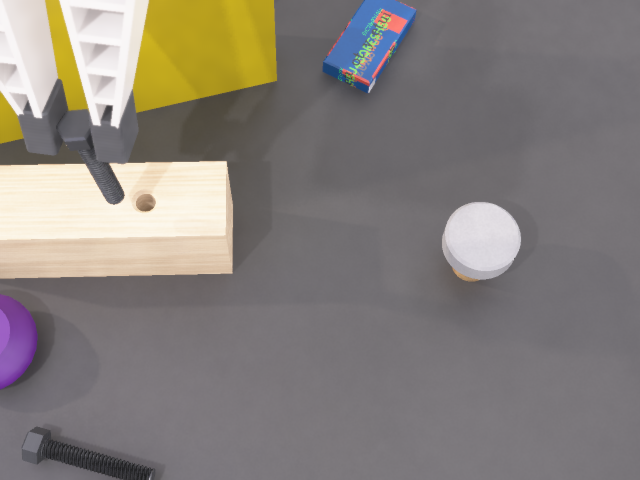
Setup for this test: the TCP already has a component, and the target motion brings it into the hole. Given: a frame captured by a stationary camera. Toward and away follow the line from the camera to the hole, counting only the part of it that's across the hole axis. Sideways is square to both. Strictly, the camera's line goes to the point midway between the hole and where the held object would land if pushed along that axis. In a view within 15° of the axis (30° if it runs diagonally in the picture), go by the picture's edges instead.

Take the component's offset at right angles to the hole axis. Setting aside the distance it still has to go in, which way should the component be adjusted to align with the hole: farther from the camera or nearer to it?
Farther
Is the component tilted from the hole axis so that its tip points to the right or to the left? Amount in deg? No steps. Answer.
4° right
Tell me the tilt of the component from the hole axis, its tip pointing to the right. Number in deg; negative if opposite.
4
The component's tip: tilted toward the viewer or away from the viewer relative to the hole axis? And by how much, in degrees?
3° toward
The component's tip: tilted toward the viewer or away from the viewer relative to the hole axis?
toward
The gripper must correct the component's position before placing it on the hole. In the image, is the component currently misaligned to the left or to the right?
To the left
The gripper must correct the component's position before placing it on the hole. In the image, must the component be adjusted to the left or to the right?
To the right
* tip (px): (115, 196)
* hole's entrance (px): (145, 201)
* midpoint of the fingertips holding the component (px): (83, 140)
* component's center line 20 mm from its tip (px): (96, 162)
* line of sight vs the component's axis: 31°
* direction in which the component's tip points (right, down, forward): [0.06, 0.41, 0.91]
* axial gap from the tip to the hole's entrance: 11.9 mm
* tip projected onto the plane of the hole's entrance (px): (122, 213)
